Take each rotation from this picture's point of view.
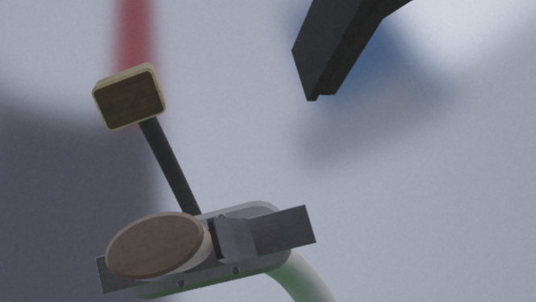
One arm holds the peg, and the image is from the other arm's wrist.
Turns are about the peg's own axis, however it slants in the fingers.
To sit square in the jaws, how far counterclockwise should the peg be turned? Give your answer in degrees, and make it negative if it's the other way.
-6
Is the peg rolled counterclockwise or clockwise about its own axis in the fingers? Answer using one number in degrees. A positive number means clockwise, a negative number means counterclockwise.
-6
